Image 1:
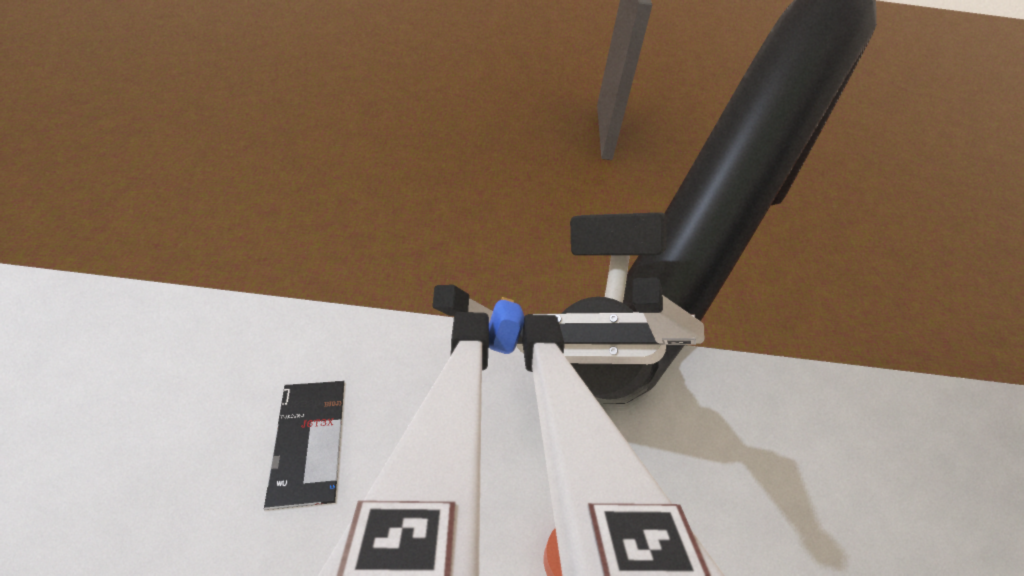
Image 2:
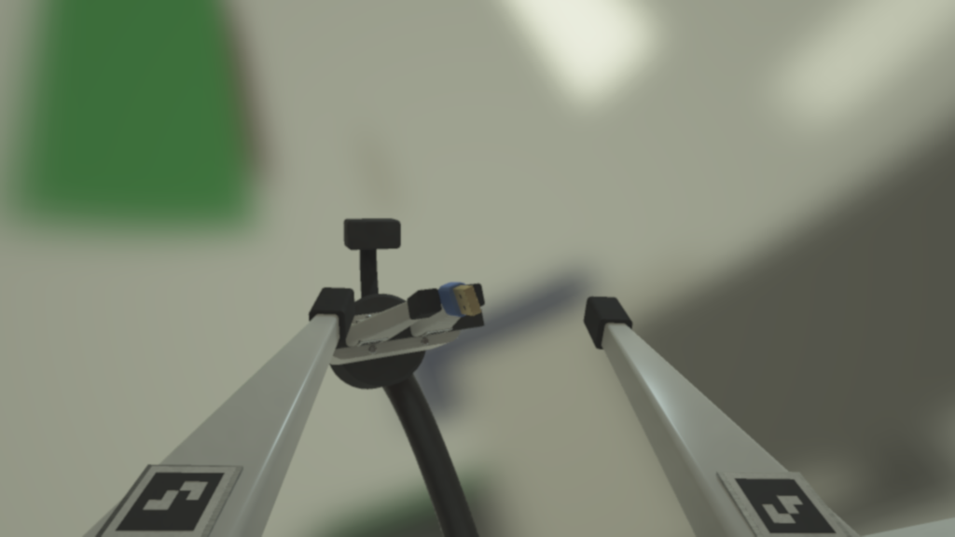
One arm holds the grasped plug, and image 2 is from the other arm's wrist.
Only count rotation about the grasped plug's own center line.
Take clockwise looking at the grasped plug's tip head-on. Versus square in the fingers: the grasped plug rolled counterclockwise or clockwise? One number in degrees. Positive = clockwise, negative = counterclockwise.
-16
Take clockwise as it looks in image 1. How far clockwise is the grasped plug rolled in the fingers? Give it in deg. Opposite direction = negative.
+16
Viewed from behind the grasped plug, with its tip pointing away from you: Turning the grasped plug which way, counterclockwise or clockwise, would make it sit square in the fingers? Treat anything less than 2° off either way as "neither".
counterclockwise
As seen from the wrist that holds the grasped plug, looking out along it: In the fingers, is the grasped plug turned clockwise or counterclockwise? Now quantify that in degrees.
clockwise, 16°
